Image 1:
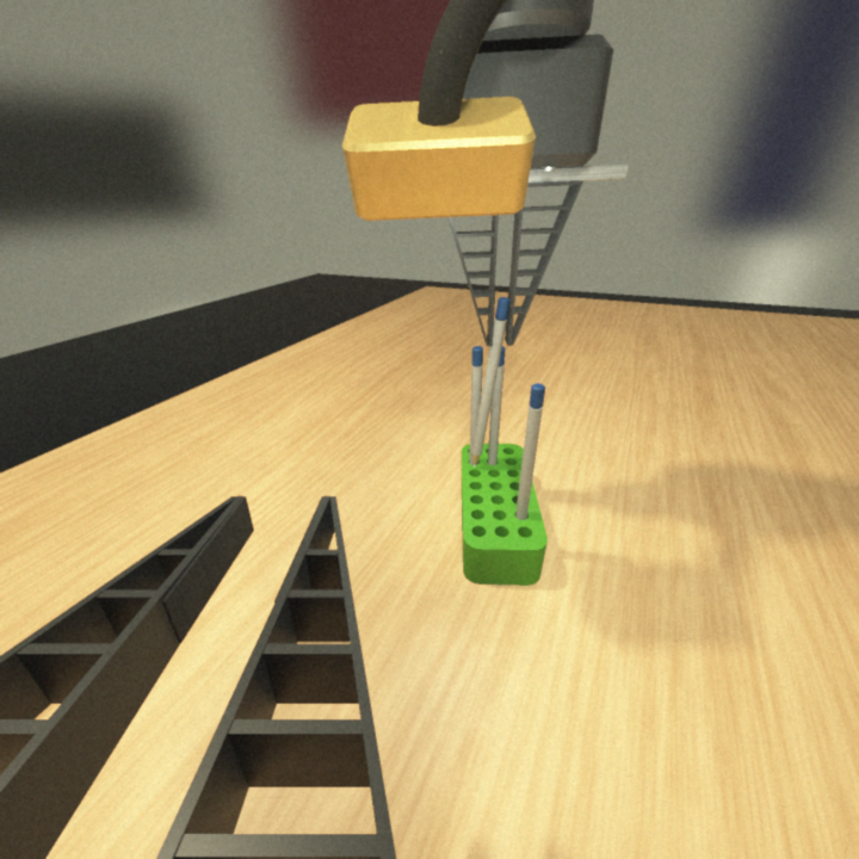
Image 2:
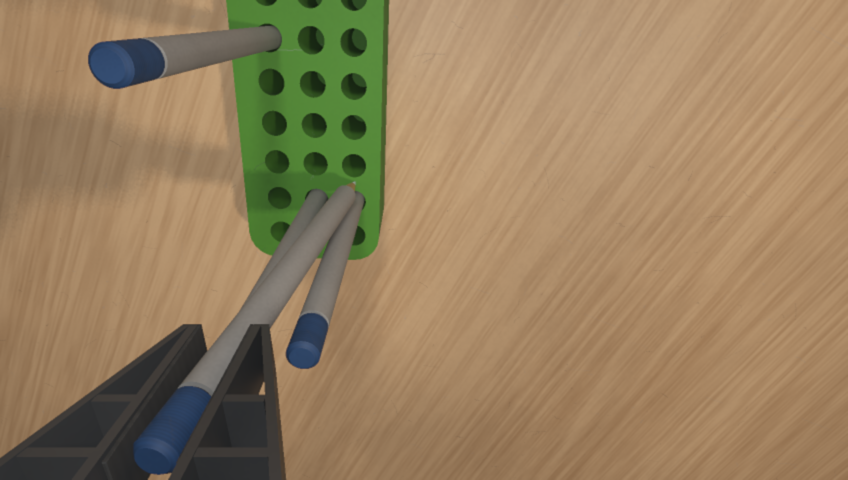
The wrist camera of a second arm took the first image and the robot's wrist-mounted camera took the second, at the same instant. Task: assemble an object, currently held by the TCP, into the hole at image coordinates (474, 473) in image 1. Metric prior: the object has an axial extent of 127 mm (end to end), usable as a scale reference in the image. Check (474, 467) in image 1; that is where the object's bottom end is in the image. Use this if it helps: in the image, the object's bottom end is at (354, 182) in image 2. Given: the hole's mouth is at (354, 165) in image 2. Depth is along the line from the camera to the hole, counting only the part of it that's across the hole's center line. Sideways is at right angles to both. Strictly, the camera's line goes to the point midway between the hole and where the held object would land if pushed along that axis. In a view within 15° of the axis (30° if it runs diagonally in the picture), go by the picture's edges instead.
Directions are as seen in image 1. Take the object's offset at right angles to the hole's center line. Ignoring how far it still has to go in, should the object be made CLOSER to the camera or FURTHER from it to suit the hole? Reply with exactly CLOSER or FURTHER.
CLOSER
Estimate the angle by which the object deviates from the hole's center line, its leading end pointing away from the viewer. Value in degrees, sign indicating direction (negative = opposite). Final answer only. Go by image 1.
-1.0
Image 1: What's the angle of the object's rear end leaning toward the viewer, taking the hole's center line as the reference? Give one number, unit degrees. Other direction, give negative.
-1.0
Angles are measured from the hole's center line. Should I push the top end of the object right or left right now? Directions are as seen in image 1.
Left
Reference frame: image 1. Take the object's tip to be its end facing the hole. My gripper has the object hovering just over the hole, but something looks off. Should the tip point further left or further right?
Further right.
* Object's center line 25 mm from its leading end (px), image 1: (479, 440)
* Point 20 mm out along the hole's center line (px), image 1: (475, 451)
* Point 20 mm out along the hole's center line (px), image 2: (346, 182)
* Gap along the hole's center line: 0.2 mm
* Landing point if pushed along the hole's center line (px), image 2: (354, 182)
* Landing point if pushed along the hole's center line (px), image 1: (474, 467)
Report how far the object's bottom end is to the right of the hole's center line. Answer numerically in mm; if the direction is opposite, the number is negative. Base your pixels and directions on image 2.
2.5
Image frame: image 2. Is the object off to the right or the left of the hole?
It's off to the right.
